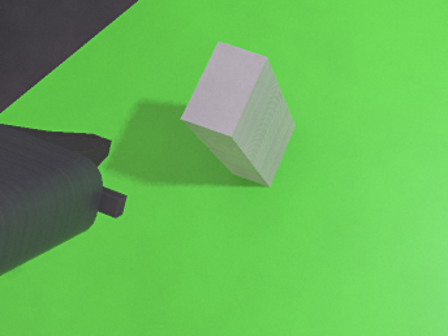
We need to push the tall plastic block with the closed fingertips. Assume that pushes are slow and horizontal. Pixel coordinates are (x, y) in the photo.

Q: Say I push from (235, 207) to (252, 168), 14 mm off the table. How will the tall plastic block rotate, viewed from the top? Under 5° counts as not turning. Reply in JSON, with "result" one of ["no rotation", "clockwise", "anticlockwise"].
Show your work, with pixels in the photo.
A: In the photo, it goes mostly up.
The center of mass is at (247, 123). Projected to the push's height, it's at (260, 144).
The push's line passes through the center of mass.
Pushing up, through the center of mass, slides it with almost no turn.
Answer: {"result": "no rotation"}
